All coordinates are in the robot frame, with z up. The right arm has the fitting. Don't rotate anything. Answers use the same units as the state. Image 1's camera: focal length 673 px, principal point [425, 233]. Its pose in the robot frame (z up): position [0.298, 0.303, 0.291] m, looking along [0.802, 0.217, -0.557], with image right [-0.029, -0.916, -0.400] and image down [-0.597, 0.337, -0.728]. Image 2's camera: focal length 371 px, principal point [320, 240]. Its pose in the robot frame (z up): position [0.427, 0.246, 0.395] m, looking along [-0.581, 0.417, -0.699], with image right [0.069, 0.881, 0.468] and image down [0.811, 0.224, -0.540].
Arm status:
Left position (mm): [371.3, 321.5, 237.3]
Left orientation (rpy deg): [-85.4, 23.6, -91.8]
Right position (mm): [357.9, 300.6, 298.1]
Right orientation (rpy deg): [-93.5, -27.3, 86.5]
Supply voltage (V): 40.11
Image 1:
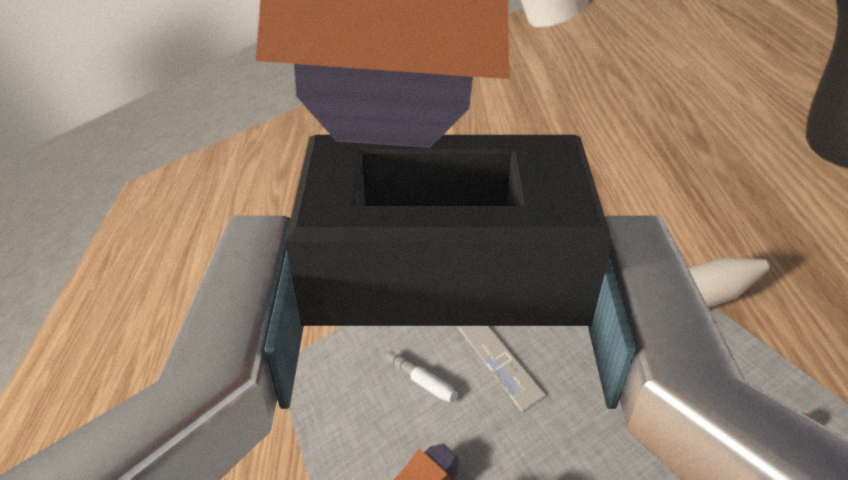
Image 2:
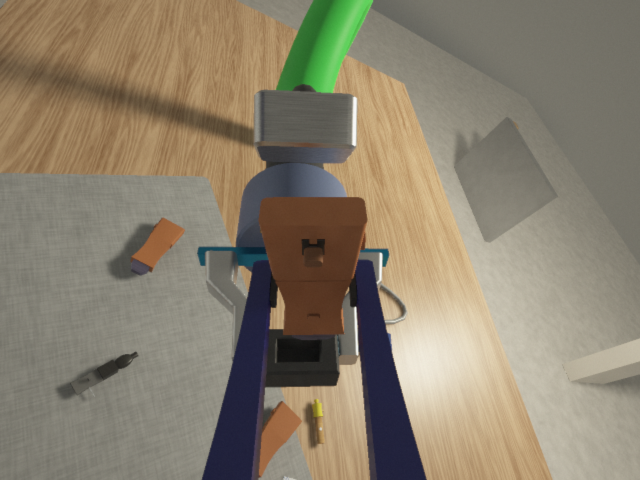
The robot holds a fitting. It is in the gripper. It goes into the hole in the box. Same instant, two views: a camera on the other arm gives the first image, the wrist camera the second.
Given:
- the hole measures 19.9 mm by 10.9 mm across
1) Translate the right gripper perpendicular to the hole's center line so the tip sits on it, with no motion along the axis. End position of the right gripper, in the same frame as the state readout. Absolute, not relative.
[360.9, 294.8, 295.9]
